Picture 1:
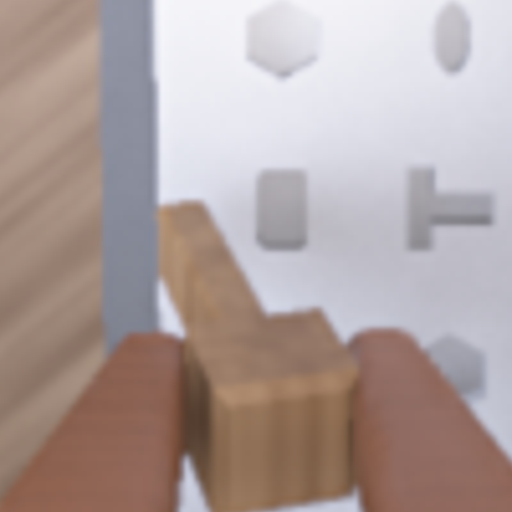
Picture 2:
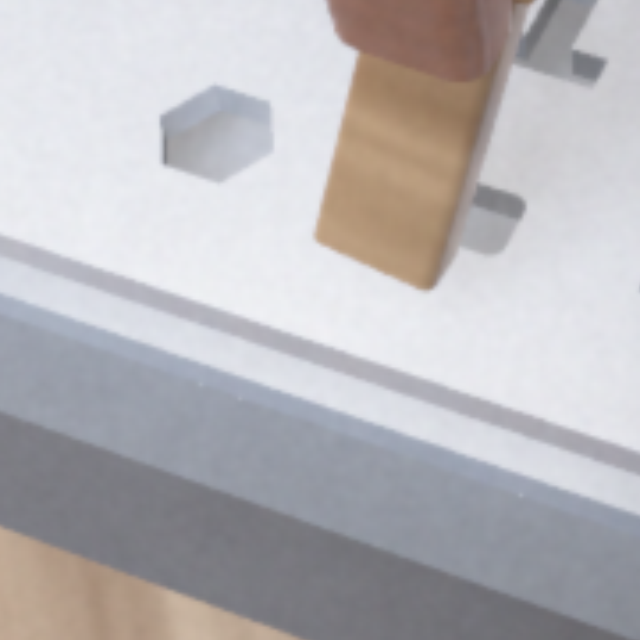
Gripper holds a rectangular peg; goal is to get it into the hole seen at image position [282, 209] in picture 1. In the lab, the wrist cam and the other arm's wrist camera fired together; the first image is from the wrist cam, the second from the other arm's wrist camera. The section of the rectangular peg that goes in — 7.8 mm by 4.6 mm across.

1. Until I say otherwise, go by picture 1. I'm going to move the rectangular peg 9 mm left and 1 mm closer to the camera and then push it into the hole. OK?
No. That move goes the wrong way. Swing the rectangular peg's back end 16° left and 10° closer to the camera, pivoting on its tip. Shift the rectangular peg 9 mm right and 1 mm closer to the camera. Then push it straight in.
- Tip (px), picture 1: (182, 239)
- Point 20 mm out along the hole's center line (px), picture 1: (286, 271)
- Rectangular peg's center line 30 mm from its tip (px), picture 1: (272, 418)
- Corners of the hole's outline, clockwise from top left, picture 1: (256, 168), (308, 167), (308, 250), (257, 250)
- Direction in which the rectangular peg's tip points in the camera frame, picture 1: [-0.27, -0.27, 0.92]
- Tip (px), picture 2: (385, 243)
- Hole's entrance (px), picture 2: (455, 210)
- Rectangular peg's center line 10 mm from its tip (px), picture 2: (419, 115)
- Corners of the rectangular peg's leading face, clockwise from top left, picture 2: (341, 194), (461, 248), (430, 295), (308, 239)
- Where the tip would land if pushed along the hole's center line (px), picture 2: (398, 328)
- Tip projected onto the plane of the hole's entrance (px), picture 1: (186, 214)
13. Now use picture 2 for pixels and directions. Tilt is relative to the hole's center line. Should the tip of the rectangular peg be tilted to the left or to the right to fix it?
The tip should be tilted to the right.
